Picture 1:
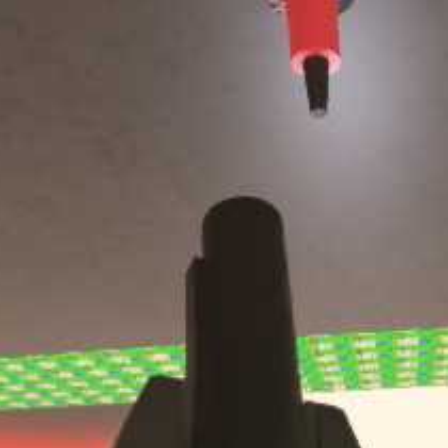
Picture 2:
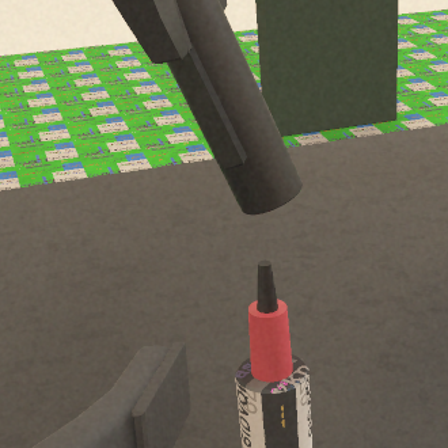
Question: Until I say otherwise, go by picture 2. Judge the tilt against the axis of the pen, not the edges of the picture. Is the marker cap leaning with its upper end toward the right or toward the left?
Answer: Its upper end is leaning toward the left.
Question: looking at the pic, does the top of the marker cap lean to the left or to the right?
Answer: left
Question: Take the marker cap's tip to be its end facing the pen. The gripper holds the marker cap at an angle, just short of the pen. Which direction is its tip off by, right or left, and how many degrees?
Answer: Right, 20.9 degrees
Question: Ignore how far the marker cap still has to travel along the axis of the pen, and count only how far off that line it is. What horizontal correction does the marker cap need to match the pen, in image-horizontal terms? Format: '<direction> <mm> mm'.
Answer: left 2.5 mm
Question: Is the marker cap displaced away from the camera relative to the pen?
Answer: No
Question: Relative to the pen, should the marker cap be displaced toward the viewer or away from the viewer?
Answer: Away from the viewer
